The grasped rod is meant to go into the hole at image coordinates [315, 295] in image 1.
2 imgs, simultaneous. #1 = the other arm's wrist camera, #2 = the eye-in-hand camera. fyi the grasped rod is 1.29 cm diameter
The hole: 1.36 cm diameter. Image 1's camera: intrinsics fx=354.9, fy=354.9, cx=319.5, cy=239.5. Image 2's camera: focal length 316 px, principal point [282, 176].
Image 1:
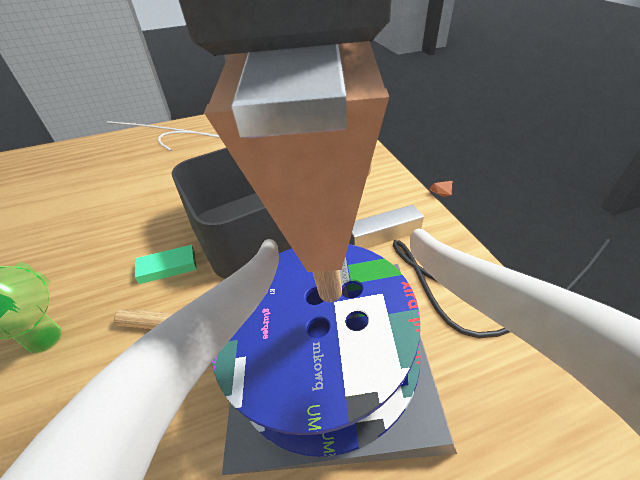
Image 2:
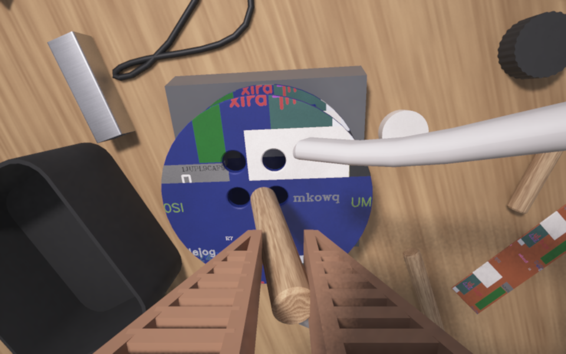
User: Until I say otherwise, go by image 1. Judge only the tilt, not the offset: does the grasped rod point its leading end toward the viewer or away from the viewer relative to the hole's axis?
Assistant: Away
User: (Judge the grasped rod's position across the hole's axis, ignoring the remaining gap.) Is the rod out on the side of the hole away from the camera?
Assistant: No
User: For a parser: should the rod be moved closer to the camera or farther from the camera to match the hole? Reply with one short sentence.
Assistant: It should be moved farther from the camera.
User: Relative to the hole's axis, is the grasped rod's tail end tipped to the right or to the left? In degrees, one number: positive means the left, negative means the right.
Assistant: -1
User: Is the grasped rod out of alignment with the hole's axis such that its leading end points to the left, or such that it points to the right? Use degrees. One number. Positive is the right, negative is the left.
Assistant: -1
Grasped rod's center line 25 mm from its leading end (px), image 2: [269, 220]
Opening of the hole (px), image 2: [238, 198]
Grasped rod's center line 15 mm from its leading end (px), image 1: [327, 279]
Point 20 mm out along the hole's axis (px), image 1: [308, 275]
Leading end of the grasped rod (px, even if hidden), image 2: [263, 198]
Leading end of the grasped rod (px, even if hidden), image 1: [330, 292]
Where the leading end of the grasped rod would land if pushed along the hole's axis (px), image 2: [267, 178]
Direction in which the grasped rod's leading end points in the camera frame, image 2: [-0.17, -0.33, 0.93]
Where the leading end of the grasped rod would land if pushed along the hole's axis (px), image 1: [337, 316]
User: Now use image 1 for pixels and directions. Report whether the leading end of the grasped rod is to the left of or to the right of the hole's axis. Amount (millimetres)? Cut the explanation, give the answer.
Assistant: 8.8 mm right
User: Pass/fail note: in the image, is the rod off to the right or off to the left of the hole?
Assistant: Off to the right
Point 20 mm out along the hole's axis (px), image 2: [232, 215]
